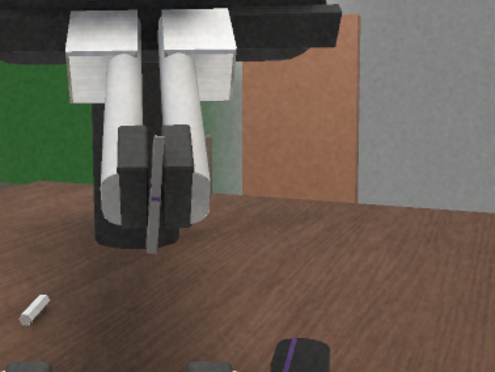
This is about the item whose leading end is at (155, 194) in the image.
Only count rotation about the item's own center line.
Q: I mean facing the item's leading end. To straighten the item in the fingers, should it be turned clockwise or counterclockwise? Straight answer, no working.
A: counterclockwise

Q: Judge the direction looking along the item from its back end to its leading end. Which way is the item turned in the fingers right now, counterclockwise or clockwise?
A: counterclockwise
